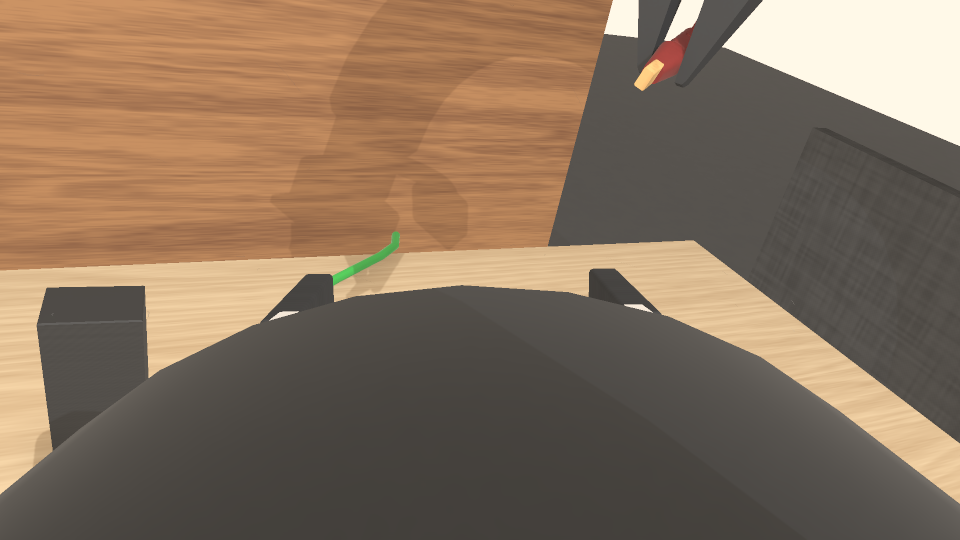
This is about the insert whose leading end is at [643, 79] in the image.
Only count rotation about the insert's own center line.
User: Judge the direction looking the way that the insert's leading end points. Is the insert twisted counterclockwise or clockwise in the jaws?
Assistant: Counterclockwise
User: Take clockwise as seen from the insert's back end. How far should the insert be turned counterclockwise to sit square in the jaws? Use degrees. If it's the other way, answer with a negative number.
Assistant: -18.7
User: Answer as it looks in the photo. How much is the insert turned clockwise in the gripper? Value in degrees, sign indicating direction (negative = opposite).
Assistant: 18.7
